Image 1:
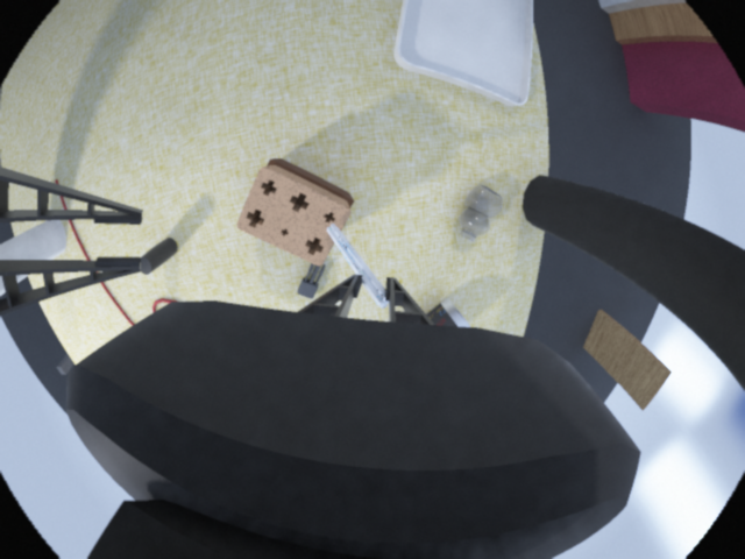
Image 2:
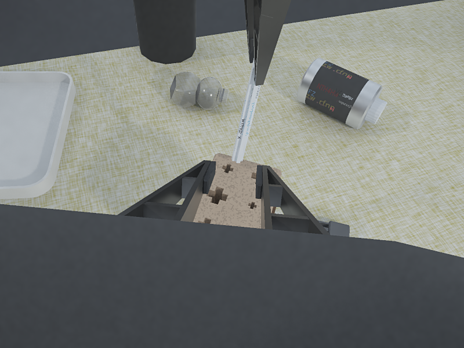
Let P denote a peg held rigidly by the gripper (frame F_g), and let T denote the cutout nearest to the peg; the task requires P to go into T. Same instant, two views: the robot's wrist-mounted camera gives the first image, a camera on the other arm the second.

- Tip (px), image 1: [331, 228]
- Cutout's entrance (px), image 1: [329, 217]
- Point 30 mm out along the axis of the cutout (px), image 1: [330, 228]
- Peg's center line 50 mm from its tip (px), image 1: [358, 265]
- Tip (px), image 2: [236, 160]
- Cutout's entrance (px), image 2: [227, 168]
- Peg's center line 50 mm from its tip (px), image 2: [251, 95]
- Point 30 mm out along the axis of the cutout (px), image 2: [230, 140]
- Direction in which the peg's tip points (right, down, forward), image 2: [-0.19, 0.83, 0.53]
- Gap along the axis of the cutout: 5.8 mm
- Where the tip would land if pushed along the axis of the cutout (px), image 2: [236, 165]
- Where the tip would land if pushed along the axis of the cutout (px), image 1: [331, 226]
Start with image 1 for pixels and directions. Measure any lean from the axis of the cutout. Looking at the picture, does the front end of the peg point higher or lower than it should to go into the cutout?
higher
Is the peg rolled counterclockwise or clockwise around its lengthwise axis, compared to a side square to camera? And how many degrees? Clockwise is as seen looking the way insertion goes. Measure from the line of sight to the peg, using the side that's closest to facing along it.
Clockwise, 34.8°
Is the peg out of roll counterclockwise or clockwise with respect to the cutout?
Counterclockwise
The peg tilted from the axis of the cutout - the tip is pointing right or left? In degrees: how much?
Left, 16.2°
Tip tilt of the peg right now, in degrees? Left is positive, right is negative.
+16.2°
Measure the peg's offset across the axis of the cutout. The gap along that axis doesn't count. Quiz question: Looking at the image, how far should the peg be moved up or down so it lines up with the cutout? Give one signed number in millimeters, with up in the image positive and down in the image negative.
+6.6 mm
